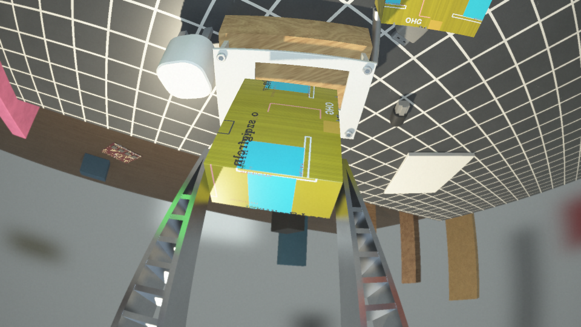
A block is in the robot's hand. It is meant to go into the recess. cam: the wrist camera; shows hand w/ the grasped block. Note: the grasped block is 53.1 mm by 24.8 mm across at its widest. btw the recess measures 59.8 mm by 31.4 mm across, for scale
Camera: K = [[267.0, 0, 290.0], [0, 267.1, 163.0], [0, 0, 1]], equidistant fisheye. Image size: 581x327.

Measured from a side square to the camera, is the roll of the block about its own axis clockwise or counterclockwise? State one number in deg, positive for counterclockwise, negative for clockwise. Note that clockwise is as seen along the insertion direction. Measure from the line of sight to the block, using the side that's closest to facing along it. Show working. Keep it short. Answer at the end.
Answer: Across its leading end, its midline runs from [245, 96] to [333, 107]
Square to the camera, that would run from [245, 93] to [332, 110]
So it's rolled about 5° counterclockwise
So: 5
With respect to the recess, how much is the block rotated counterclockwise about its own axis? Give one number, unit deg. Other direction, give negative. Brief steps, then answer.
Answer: Across its leading end, its midline runs from [245, 96] to [333, 107]
Matched to the recess, that would run from [245, 96] to [333, 107]
So it's rolled about 0°
So: 0
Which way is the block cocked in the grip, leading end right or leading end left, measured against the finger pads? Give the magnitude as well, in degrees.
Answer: 5° right
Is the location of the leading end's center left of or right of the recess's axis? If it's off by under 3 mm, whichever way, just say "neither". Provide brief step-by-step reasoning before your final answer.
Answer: Leading end at [288, 101], recess at [300, 86]
Gap along the axis ≈ 18.7 mm
Pushed straight in, it lands at [289, 85]
Its miss has a component of 10.8 px left
Scale that way ≈ 1.54 px/mm
Offset = 10.8 / 1.54 = 7.0 mm
So: Left
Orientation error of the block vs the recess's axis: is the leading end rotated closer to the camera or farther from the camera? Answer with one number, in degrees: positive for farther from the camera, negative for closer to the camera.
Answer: 3
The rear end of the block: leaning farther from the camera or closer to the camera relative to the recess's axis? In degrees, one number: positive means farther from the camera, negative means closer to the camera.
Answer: -3
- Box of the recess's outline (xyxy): [254, 62, 350, 110]
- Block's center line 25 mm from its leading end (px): [283, 126]
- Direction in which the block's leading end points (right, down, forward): [0.10, -0.70, 0.70]
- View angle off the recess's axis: 31°
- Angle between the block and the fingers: 5°
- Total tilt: 5°
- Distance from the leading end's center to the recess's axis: 7.1 mm
